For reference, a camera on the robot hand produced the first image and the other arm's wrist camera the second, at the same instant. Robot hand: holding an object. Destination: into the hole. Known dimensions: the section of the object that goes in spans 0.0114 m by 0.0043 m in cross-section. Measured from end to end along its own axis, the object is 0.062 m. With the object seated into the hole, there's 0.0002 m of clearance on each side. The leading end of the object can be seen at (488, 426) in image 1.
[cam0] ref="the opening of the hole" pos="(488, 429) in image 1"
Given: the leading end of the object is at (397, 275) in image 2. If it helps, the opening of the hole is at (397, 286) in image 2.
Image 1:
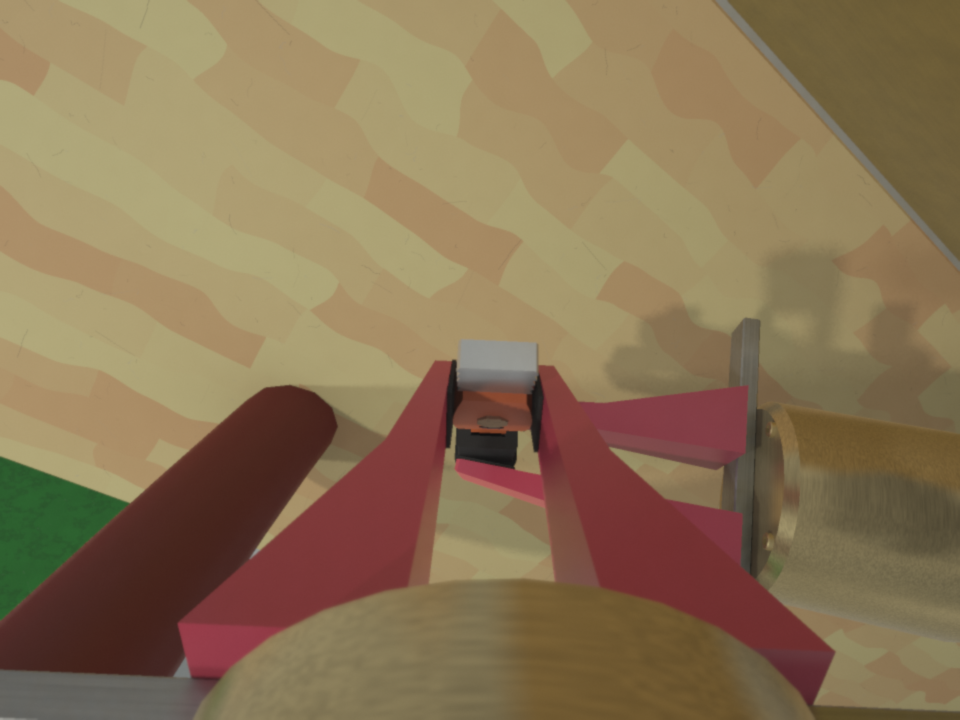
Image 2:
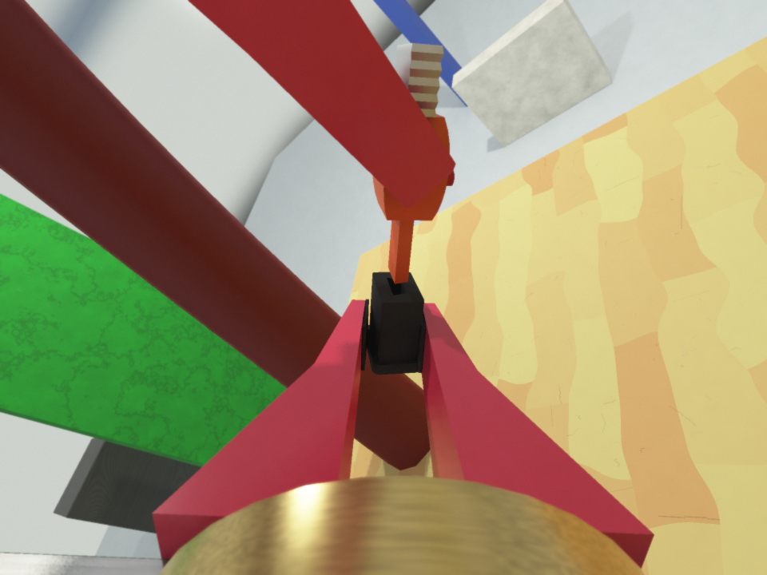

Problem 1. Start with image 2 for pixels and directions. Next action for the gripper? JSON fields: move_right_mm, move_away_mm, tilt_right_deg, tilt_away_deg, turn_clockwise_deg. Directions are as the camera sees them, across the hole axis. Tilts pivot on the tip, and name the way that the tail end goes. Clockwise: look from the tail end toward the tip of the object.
{"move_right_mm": 0.0, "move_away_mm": 0.0, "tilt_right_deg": 0, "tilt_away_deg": 0, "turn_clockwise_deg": 0}
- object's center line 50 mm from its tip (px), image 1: (495, 373)
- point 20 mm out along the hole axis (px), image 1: (490, 412)
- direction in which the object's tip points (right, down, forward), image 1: [-0.02, 0.38, 0.93]
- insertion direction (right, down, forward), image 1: [-0.02, 0.38, 0.93]
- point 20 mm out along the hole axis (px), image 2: (402, 225)
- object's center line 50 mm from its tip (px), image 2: (413, 98)
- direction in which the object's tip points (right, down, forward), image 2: [-0.06, 0.88, 0.47]
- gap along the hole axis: 3.6 mm
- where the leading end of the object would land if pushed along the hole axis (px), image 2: (397, 286)
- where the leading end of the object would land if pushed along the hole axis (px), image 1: (488, 429)
